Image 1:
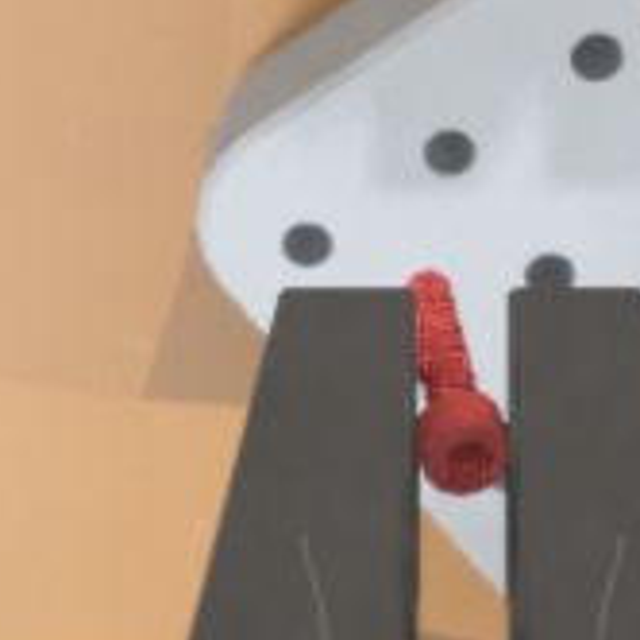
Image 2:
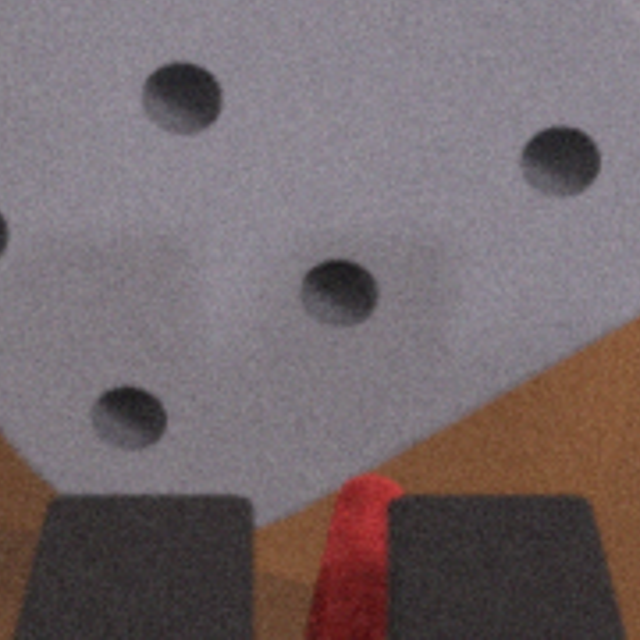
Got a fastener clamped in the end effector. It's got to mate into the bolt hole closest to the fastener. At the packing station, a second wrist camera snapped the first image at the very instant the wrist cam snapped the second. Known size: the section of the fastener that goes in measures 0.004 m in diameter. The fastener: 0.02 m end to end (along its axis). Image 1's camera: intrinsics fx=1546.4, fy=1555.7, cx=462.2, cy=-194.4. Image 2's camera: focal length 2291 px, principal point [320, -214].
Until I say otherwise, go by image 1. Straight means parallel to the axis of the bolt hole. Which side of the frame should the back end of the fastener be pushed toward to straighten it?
Left
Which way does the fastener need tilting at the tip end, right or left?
Right
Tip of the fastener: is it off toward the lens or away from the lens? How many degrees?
Away from the lens, 2°
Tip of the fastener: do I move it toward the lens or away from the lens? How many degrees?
Toward the lens, 2°
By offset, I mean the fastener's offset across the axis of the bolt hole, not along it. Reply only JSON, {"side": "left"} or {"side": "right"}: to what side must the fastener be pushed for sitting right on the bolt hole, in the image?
{"side": "right"}
